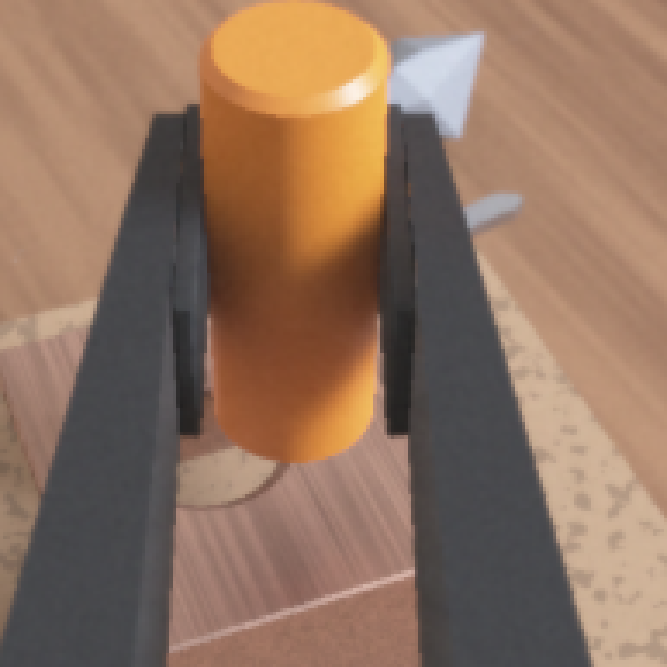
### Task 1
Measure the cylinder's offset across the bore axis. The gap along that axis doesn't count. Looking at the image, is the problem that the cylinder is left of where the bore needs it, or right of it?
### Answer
It's right of it.

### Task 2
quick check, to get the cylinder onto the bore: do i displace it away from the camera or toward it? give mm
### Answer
away from the camera, 7 mm
